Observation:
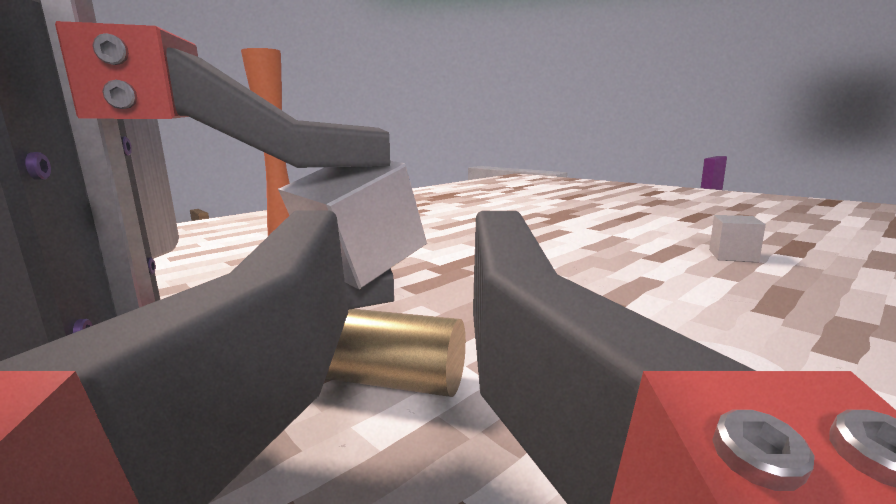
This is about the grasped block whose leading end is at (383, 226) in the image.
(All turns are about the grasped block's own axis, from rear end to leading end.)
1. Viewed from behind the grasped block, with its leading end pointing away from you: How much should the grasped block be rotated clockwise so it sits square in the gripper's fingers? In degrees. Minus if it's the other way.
-18
